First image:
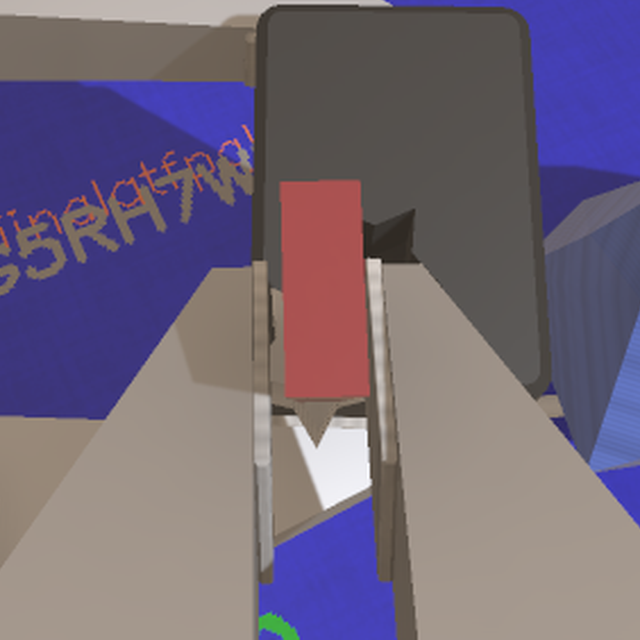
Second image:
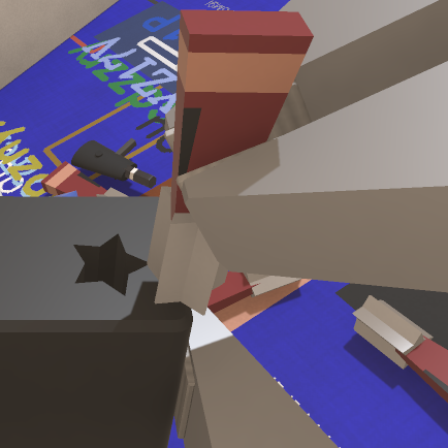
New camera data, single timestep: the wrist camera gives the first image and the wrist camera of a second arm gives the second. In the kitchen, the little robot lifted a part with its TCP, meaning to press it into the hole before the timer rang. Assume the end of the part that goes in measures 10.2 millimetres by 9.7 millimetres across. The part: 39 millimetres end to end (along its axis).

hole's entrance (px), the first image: [375, 264]
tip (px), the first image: [314, 376]
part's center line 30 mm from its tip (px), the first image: [321, 312]
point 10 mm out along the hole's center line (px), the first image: [381, 233]
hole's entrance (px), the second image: [108, 263]
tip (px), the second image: [183, 284]
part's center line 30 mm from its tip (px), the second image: [227, 98]
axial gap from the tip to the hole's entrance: 1.7 mm
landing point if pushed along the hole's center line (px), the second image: [181, 293]
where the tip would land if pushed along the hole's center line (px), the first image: [314, 380]
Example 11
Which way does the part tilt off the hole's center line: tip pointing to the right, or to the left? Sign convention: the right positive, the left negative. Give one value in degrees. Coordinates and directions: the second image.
-2
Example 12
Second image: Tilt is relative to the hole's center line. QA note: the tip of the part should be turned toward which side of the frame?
Right
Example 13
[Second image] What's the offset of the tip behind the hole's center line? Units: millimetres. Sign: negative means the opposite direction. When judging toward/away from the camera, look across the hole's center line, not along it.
-3.0
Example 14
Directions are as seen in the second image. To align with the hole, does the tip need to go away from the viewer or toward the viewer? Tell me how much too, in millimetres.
away, 3.0 mm
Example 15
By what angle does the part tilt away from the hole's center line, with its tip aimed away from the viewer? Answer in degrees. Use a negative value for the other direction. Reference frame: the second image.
-1
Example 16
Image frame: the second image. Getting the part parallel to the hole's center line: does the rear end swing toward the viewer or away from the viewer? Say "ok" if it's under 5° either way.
ok
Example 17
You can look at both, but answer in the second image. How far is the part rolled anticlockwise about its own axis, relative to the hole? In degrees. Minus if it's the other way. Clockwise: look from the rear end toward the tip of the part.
2
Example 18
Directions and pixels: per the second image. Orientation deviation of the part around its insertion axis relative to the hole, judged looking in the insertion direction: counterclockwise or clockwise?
counterclockwise
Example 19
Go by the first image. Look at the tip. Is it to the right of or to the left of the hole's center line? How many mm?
left, 5.2 mm
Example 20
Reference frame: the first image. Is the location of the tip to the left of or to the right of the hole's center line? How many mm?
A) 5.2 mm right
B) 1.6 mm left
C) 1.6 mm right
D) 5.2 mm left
D
